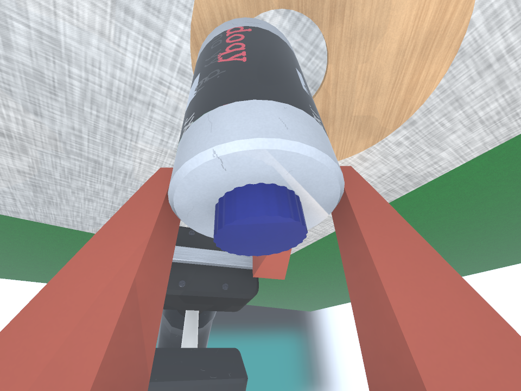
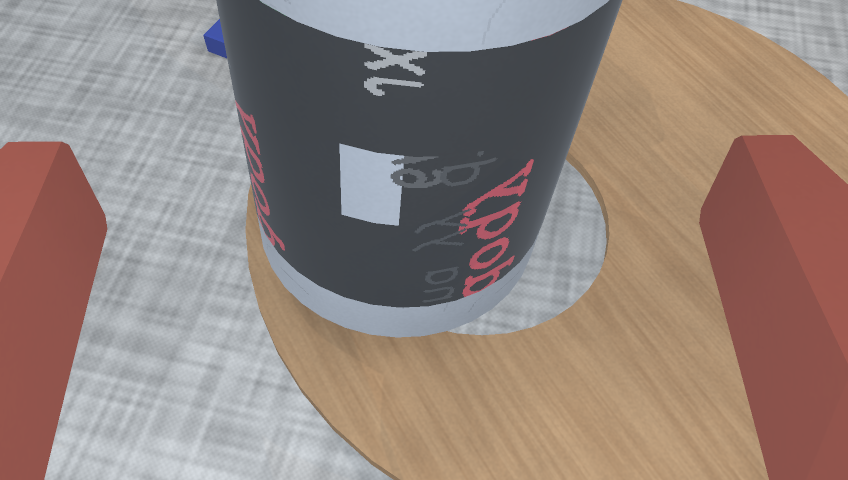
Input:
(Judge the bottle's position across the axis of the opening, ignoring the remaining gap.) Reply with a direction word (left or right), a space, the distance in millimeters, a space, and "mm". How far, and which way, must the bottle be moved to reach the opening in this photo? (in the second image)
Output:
right 19 mm
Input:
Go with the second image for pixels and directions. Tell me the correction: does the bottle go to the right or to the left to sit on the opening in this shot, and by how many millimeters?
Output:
To the right, 19 millimeters
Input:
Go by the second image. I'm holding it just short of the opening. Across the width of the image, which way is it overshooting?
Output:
To the left.
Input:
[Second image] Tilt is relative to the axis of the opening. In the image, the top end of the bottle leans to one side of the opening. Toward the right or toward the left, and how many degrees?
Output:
Toward the right, 4°
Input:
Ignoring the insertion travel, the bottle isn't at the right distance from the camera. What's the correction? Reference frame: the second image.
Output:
Move it farther from the camera.
